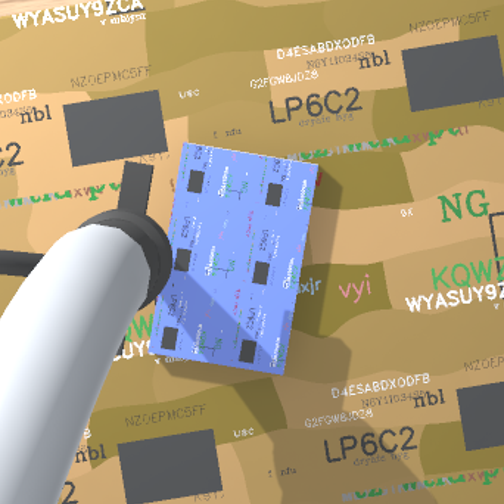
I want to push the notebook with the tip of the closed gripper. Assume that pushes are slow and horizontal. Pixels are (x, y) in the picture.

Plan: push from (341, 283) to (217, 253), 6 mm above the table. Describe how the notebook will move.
It slides along with almost no turn.
